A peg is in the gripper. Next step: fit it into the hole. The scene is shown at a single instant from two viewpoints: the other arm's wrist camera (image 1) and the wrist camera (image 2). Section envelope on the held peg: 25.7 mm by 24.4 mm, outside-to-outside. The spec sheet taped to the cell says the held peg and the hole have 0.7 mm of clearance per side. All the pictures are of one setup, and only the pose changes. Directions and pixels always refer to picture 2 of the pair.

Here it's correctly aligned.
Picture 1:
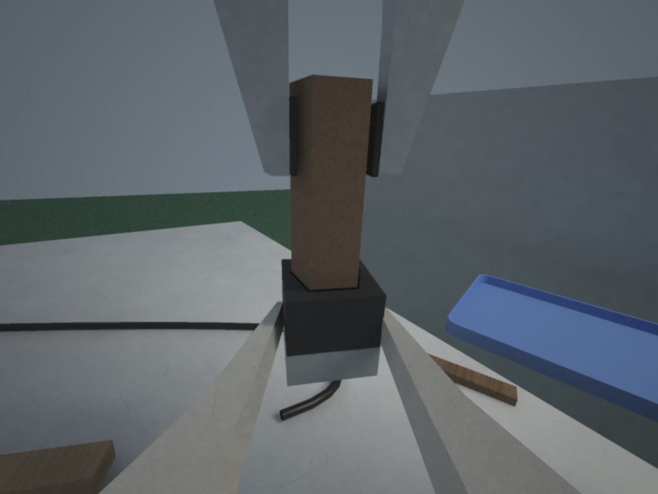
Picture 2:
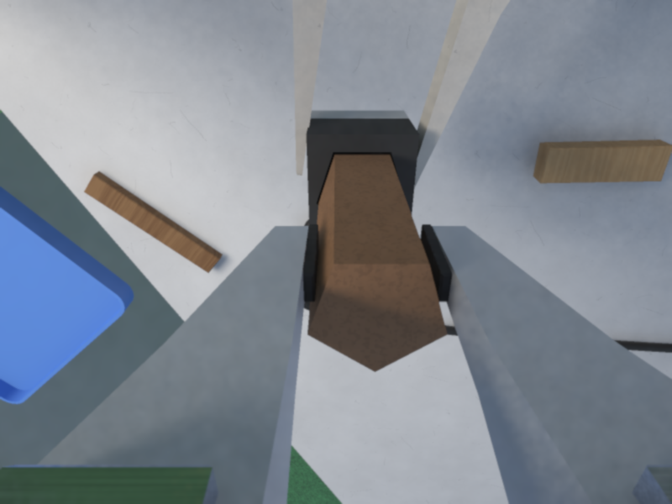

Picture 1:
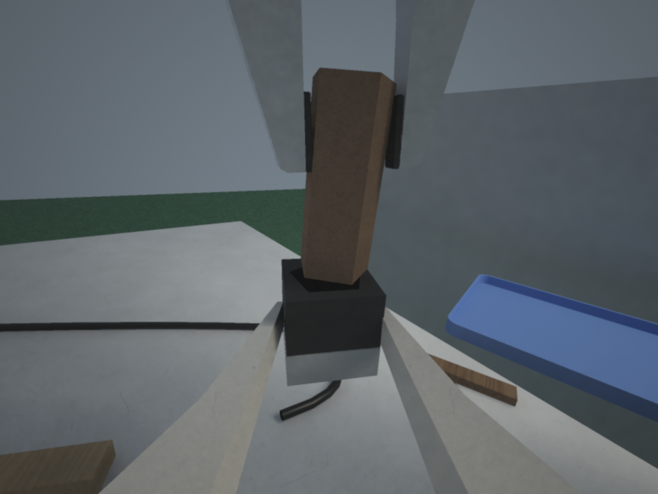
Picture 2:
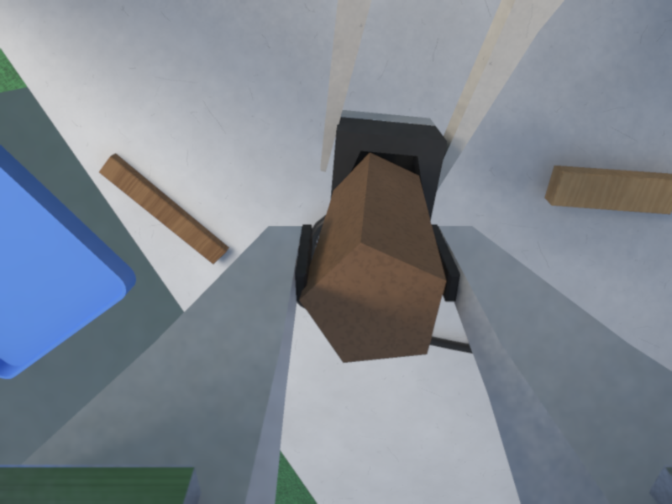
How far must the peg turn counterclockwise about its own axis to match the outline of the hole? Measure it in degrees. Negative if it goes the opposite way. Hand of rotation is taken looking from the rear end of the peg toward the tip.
19
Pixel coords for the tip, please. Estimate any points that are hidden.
(377, 196)
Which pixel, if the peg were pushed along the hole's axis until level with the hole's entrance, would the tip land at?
(377, 193)
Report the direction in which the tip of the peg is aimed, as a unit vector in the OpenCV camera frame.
[0.09, -0.45, 0.89]

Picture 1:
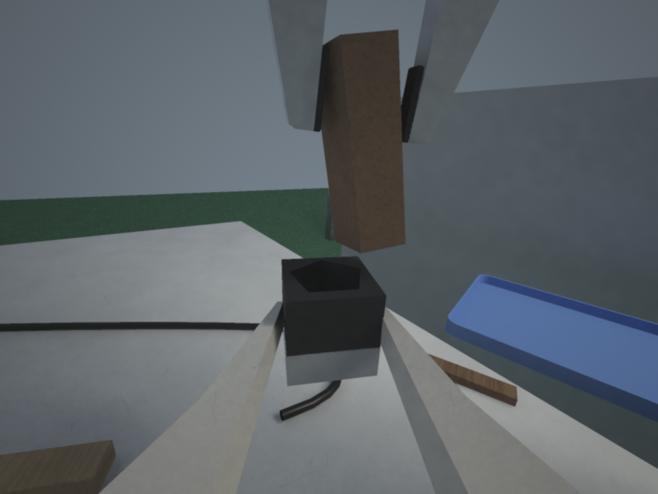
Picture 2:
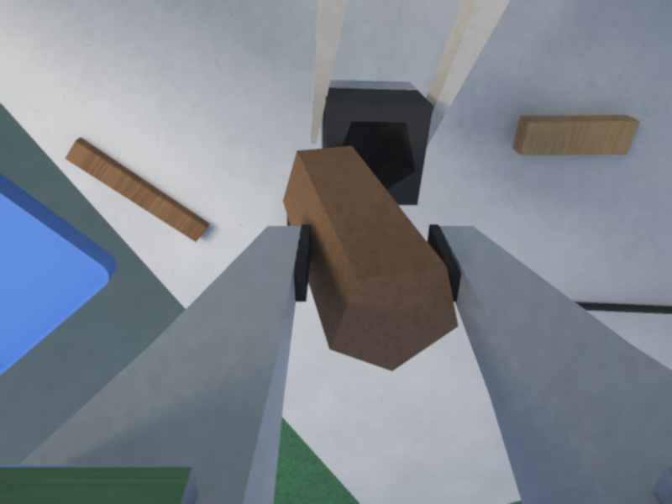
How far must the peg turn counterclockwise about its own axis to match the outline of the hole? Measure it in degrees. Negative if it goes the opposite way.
-2
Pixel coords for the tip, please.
(325, 183)
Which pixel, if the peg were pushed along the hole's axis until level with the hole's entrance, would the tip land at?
(322, 167)
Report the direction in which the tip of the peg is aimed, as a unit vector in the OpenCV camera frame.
[-0.24, -0.54, 0.81]

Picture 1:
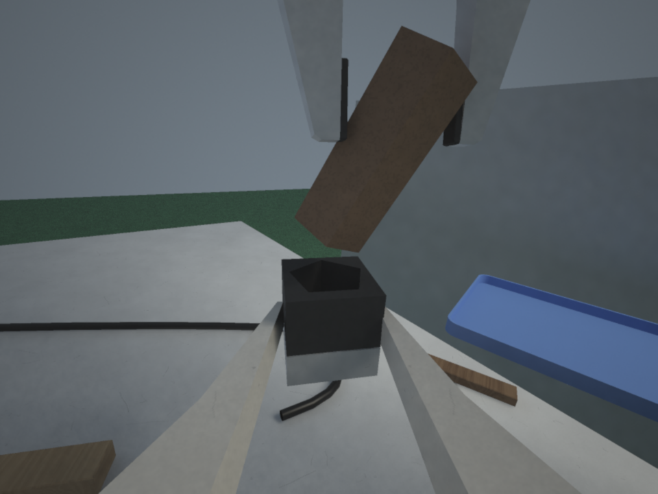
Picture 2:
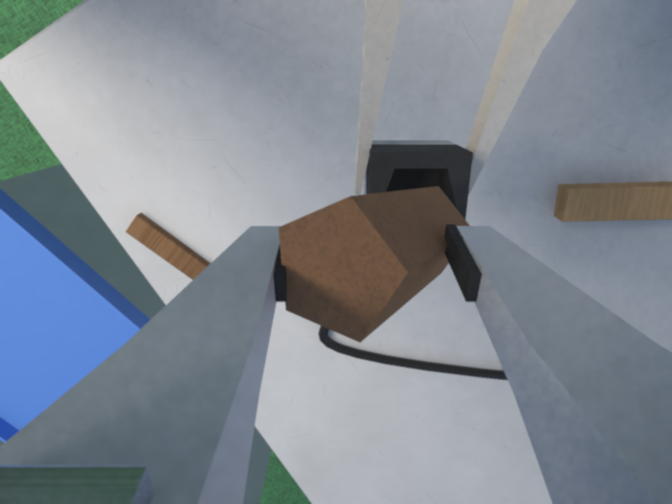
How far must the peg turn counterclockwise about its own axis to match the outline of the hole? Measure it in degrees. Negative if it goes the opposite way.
-25
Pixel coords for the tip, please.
(426, 230)
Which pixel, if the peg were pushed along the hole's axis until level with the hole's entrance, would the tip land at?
(417, 216)
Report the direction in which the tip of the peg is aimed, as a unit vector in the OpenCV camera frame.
[0.45, -0.16, 0.88]

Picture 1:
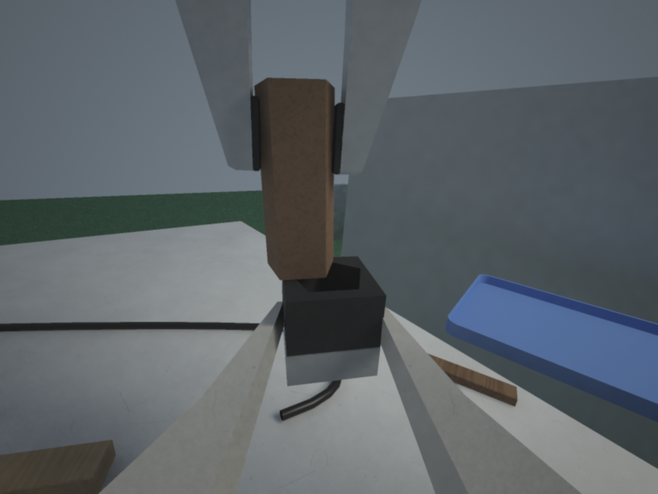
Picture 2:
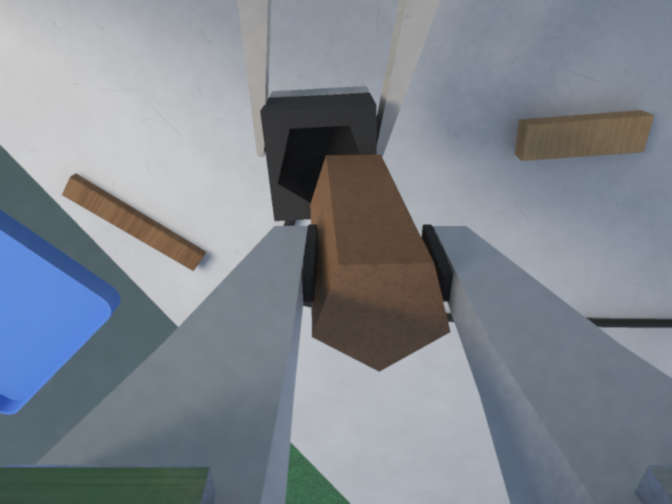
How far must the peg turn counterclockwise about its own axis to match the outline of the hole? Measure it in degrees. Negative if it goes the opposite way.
3
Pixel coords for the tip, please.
(352, 190)
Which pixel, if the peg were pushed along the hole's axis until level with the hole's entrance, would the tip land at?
(352, 189)
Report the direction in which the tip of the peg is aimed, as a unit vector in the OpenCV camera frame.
[-0.05, -0.49, 0.87]
